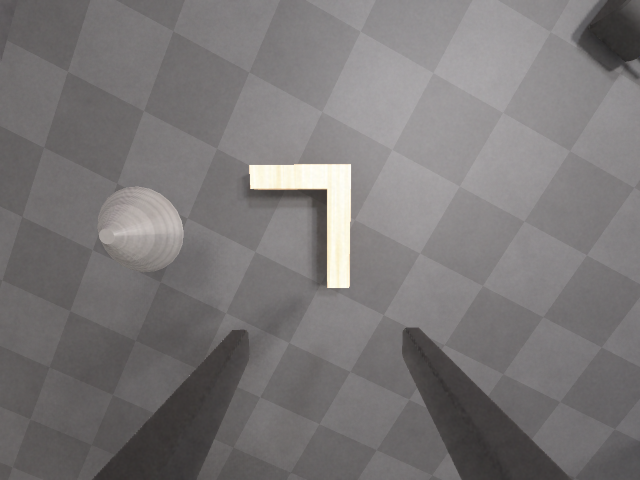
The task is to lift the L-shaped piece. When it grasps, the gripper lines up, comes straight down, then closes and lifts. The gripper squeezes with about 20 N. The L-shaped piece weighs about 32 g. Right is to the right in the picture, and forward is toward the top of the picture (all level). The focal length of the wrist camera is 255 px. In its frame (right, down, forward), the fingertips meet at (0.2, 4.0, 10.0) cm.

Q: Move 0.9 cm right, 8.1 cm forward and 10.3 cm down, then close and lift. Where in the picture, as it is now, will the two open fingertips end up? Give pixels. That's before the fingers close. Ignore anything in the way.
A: (296, 165) and (377, 163)

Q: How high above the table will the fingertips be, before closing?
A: 0.5 cm

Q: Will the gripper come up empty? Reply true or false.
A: true

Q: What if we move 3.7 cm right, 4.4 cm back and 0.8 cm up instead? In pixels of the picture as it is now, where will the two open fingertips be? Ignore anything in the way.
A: (344, 459) and (500, 458)

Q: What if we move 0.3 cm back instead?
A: (249, 350) and (401, 349)

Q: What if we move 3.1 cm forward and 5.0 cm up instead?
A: (160, 342) and (500, 338)

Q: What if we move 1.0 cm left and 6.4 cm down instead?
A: (261, 287) and (355, 286)
